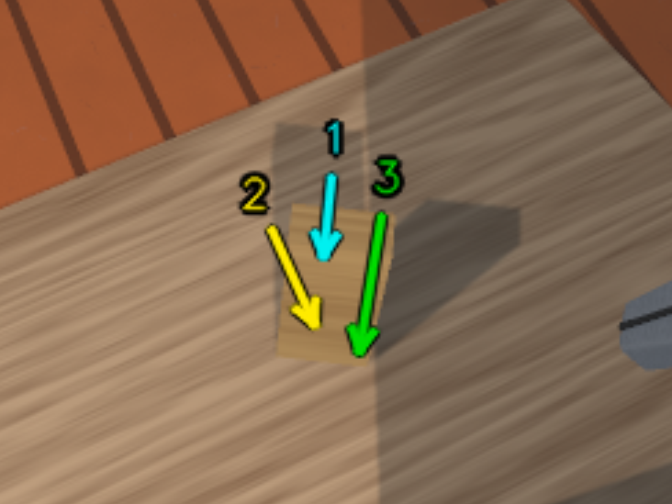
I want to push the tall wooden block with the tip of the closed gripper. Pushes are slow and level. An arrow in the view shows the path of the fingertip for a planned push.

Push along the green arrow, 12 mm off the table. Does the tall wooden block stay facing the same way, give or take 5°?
No.
